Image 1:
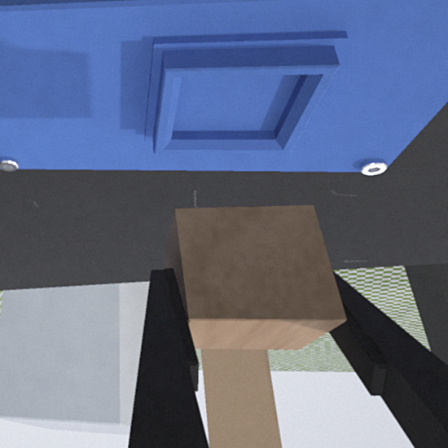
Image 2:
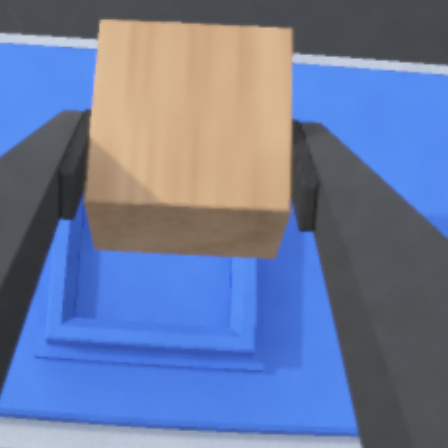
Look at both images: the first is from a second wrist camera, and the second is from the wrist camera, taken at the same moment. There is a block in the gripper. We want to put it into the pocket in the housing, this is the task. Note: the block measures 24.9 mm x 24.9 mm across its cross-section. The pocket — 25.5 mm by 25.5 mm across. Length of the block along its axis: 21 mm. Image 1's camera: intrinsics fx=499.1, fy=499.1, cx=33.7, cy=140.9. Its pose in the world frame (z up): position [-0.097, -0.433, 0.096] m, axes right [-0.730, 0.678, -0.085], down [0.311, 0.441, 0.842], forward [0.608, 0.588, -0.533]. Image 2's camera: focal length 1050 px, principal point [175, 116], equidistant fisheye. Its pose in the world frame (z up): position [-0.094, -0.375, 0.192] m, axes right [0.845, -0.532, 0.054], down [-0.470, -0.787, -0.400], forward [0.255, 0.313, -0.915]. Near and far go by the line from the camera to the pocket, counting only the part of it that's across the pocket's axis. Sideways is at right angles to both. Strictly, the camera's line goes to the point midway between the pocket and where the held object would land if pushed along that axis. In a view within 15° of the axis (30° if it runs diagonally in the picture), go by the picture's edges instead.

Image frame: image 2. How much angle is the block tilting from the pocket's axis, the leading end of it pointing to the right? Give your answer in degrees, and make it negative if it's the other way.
3
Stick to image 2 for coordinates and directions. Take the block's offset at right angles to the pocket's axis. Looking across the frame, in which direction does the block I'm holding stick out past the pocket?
To the right.
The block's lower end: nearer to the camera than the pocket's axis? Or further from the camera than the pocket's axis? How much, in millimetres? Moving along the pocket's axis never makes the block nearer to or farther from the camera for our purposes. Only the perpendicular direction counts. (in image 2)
Further, 3.3 mm
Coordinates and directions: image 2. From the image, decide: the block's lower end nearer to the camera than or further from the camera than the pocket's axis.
Further
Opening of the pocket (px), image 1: [233, 116]
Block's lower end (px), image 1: [230, 231]
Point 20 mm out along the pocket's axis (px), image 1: [245, 194]
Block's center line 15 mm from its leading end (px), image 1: [243, 304]
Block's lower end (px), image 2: [189, 171]
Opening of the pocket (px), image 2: [156, 244]
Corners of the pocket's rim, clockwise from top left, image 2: [85, 167], [236, 177], [231, 324], [73, 314]
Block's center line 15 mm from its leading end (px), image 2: [191, 129]
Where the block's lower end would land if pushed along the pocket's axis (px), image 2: [178, 228]
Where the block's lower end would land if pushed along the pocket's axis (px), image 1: [215, 124]
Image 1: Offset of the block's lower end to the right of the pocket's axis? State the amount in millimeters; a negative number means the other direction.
-4.0
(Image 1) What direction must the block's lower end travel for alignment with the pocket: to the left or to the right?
Right
